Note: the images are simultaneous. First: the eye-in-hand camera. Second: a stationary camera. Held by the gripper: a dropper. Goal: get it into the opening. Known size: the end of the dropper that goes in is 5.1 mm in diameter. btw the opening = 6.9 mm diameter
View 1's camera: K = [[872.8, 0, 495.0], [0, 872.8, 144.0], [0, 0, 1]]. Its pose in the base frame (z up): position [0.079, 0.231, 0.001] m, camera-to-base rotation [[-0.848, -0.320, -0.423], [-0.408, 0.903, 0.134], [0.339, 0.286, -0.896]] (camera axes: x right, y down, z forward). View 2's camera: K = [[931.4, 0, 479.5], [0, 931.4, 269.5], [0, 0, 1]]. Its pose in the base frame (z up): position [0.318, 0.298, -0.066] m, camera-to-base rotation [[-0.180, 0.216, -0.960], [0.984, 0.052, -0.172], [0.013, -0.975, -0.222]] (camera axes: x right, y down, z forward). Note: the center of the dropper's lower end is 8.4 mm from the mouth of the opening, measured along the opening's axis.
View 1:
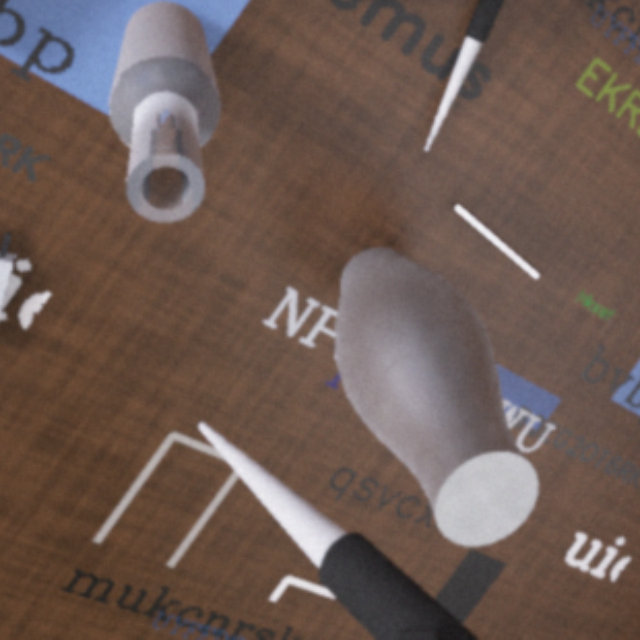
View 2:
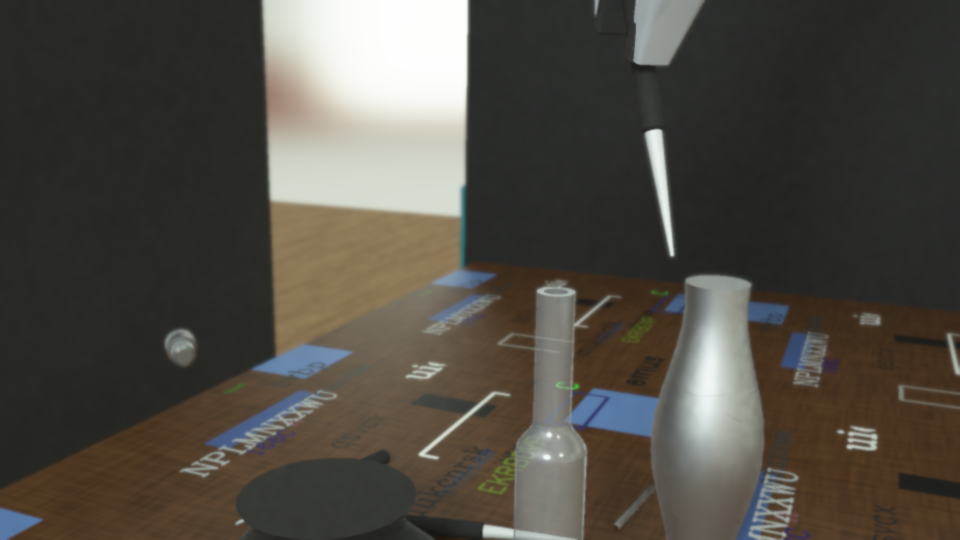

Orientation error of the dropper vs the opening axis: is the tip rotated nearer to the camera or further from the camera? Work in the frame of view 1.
further

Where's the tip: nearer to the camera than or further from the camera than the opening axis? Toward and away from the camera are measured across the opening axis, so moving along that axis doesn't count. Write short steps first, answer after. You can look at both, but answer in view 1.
View 1: tip at (201, 425), opening at (166, 188)
View 2: tip at (672, 256), opening at (556, 291)
Let g be the gap along the axis, d the offset away from view 1's camera, and s the offset to the right in view 1
s ≈ 3.7 mm
In view 1 it looks 36.5 mm out along the axis: 0.33 g + 0.94 d - 0.04 s = 36.5
In view 2 it looks 11.5 mm out along the axis: 0.97 g + 0.07 d + 0.23 s = 11.5
Solving: g = 8.4 mm, d = 36.0 mm
So: further

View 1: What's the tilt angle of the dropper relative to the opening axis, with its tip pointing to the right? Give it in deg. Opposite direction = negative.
-23

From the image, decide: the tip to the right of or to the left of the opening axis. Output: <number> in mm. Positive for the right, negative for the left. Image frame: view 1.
3.7

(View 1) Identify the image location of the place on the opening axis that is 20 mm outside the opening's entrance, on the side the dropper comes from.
(166, 239)

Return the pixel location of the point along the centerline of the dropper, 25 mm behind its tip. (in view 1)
(285, 505)

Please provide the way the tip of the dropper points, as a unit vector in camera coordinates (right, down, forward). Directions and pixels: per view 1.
[-0.68, -0.20, 0.70]

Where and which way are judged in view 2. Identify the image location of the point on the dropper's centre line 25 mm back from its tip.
(659, 173)

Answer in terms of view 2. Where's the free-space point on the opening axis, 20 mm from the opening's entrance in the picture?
(558, 221)

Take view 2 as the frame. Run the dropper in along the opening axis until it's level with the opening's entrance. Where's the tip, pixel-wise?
(670, 284)

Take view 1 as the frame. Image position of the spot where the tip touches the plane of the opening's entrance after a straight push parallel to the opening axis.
(200, 395)

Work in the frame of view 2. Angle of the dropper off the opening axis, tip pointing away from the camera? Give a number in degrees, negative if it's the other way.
-21
